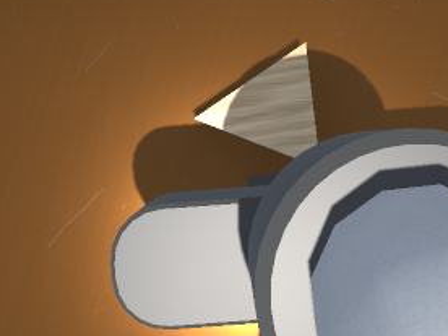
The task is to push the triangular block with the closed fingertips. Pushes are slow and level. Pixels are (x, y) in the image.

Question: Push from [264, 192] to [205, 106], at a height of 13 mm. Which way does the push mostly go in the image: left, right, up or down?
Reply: up

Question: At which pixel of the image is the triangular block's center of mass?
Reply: [271, 110]

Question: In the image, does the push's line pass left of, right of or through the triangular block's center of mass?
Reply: Left of it

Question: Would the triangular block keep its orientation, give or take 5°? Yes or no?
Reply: No
